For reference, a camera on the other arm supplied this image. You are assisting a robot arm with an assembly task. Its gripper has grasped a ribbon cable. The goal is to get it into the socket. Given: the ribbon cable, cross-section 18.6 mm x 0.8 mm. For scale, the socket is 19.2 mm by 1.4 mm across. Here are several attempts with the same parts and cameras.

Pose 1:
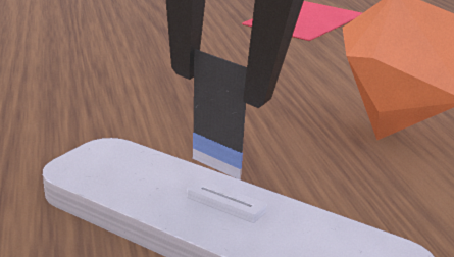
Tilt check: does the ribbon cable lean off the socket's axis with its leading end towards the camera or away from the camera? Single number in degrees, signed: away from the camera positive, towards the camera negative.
7

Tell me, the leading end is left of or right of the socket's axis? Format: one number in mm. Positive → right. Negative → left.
-3.8

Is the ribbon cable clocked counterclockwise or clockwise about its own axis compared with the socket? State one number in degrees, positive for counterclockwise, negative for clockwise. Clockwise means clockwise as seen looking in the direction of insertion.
-3

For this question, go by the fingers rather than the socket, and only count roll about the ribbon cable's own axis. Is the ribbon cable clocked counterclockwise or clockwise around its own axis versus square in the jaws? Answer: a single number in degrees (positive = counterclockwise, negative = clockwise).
-3

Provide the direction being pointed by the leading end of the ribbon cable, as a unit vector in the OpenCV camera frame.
[0.00, 0.75, 0.66]

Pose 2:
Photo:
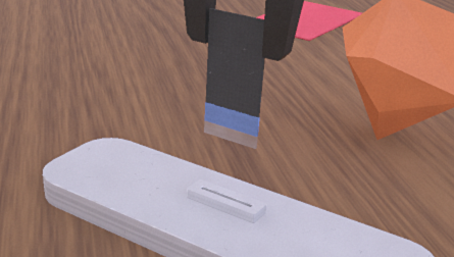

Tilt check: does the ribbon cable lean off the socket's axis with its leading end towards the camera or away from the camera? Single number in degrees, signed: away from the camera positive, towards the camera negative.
0

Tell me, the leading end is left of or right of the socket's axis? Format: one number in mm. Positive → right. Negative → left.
0.0

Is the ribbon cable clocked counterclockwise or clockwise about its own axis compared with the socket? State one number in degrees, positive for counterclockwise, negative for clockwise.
0

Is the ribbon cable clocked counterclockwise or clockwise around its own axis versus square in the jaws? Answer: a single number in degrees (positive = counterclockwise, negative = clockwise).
0

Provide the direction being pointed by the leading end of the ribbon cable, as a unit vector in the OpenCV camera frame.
[-0.02, 0.82, 0.57]

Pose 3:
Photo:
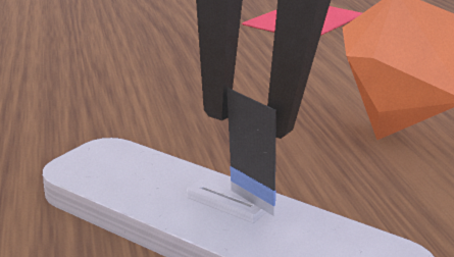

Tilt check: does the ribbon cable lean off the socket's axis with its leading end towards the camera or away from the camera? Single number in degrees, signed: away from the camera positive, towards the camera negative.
9

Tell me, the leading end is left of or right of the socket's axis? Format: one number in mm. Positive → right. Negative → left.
8.7

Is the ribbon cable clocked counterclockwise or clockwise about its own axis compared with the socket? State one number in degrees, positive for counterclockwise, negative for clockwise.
-13

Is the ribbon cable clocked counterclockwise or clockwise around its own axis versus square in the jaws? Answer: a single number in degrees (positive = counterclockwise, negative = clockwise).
-13

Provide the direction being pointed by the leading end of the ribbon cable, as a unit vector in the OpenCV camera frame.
[0.09, 0.73, 0.68]

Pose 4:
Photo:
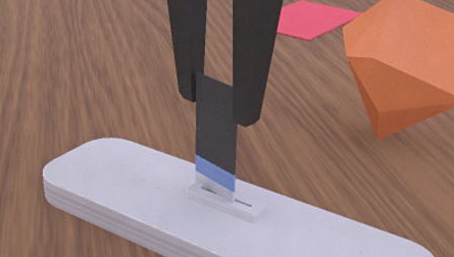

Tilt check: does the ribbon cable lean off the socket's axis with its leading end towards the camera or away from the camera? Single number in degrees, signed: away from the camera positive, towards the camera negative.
0

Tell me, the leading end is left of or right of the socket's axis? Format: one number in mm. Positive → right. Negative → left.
-4.0

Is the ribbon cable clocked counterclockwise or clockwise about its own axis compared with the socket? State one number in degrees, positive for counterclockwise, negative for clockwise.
-15

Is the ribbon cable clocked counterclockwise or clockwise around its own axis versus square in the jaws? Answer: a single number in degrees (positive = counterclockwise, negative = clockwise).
0

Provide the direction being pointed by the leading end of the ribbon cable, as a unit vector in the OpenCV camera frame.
[0.01, 0.83, 0.56]

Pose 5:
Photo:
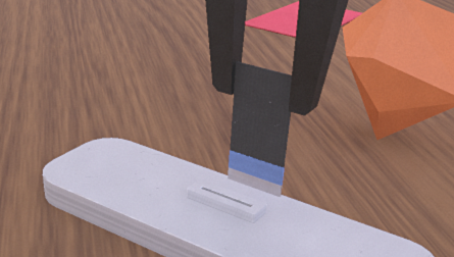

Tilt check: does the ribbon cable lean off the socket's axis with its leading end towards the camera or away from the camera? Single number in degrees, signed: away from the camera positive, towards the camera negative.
0

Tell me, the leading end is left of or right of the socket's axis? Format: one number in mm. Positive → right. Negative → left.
8.5

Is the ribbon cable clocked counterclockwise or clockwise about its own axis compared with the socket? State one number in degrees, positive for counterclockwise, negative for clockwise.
0

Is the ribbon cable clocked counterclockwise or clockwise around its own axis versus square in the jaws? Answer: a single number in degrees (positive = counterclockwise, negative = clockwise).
0

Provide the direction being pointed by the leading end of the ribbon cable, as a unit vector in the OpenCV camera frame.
[-0.02, 0.82, 0.57]

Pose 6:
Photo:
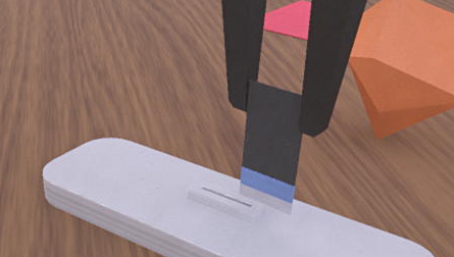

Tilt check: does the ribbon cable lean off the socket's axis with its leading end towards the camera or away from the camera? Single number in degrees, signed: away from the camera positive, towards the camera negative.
0

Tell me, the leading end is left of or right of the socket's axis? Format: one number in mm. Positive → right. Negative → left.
12.3

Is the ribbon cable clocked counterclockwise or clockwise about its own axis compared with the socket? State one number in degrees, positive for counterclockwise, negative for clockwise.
-3

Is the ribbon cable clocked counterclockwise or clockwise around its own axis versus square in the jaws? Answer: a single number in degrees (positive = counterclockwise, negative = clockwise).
5

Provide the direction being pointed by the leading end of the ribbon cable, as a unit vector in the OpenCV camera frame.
[-0.03, 0.82, 0.57]

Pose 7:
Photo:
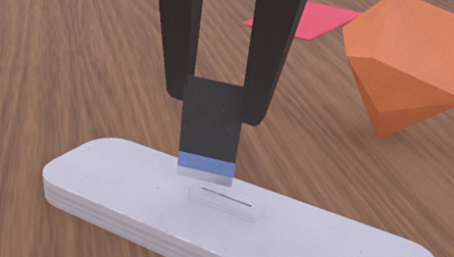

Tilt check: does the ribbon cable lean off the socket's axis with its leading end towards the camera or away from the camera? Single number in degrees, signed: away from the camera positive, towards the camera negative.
11

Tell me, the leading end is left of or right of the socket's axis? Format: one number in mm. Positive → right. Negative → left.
-7.5

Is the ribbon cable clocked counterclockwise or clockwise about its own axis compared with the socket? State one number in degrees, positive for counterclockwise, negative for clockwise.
21

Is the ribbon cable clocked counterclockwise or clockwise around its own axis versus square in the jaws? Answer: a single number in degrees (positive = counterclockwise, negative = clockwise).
12

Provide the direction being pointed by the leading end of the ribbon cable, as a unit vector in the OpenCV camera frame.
[-0.07, 0.69, 0.72]

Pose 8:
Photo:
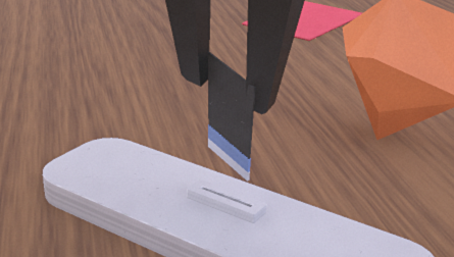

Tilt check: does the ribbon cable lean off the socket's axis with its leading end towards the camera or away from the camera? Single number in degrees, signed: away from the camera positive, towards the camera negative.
21

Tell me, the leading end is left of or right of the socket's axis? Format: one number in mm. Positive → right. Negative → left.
0.0

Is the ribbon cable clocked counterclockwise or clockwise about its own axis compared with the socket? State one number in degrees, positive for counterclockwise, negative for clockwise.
-16

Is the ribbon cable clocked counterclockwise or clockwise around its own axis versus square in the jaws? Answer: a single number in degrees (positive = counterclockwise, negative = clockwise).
-16

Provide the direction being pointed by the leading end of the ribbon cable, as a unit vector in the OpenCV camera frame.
[0.04, 0.57, 0.82]
